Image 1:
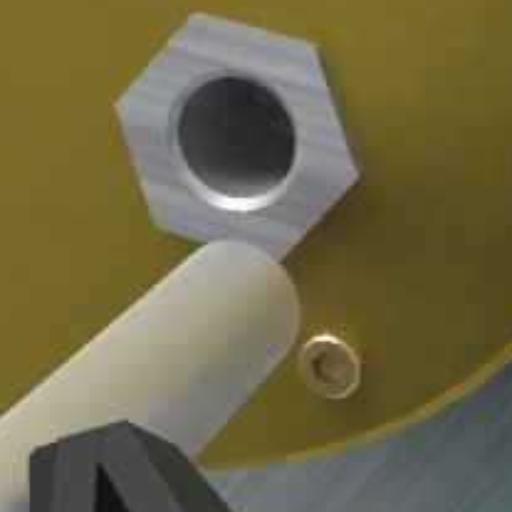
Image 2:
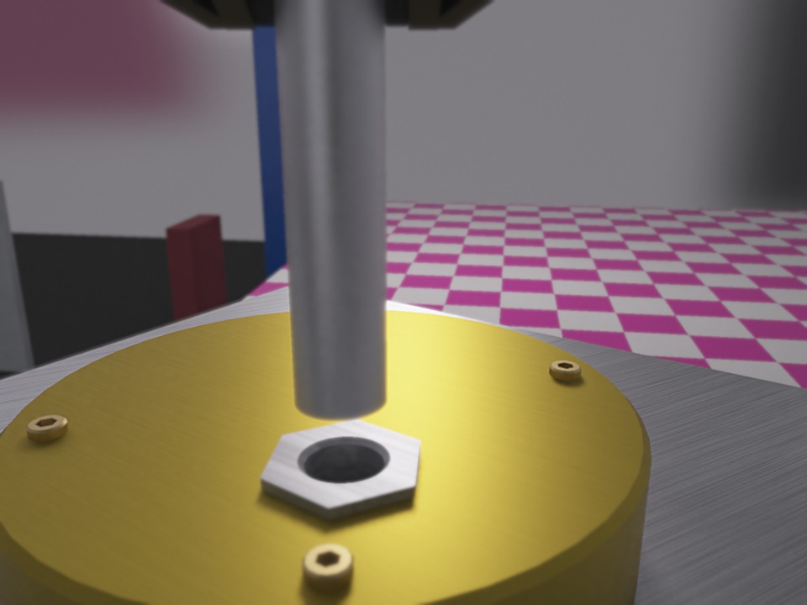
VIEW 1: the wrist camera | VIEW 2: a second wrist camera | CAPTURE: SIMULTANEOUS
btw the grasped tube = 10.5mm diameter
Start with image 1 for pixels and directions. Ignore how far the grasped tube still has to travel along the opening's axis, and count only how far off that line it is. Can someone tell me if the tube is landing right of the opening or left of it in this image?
It's landing right of it.
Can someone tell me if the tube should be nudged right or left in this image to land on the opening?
It should be nudged left.
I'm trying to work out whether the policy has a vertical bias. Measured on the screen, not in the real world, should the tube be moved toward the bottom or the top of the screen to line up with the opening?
Top
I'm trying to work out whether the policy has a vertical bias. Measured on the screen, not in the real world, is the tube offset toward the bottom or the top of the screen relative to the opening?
Bottom
